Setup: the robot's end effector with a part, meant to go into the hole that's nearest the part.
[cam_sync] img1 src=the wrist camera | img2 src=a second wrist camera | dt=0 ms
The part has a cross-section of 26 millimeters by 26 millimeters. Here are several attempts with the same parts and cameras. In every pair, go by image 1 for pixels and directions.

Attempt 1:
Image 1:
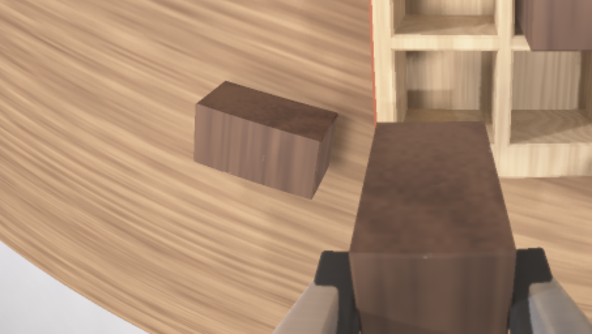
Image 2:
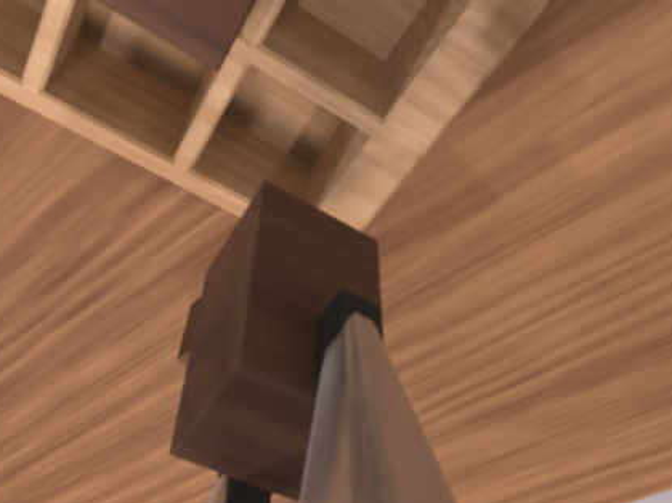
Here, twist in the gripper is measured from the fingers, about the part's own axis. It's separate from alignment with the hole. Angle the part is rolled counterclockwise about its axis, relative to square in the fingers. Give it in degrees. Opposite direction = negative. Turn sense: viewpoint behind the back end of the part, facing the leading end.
0

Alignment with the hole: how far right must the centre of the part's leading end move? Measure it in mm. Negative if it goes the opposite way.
2

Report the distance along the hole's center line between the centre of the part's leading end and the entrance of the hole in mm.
28 mm

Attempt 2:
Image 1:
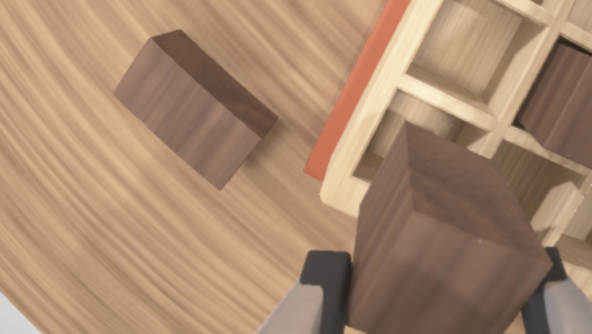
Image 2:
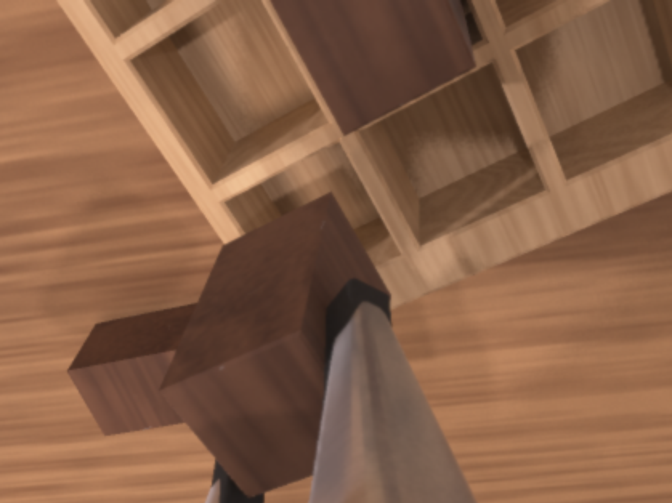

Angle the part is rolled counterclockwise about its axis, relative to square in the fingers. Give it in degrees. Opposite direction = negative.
-28

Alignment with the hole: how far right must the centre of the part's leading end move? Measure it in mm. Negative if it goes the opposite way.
-1

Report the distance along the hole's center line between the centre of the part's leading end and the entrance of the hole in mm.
19 mm

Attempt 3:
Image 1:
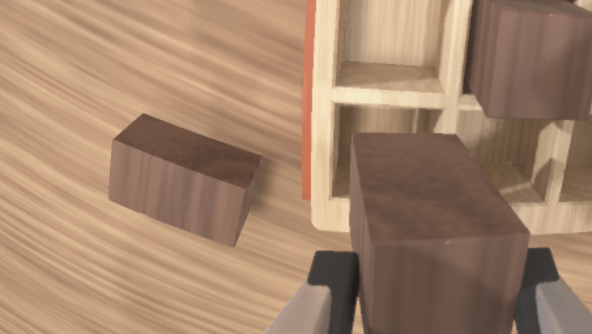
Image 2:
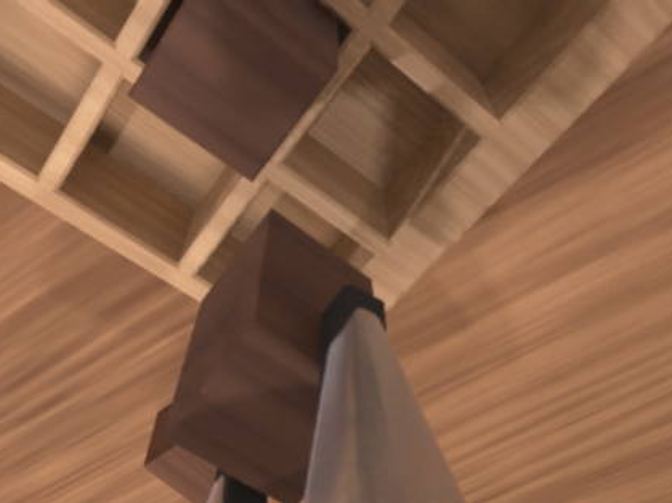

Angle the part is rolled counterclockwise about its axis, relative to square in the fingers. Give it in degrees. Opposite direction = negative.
-5

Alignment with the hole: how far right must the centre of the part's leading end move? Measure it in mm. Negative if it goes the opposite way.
-4

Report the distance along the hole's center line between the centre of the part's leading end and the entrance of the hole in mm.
16 mm
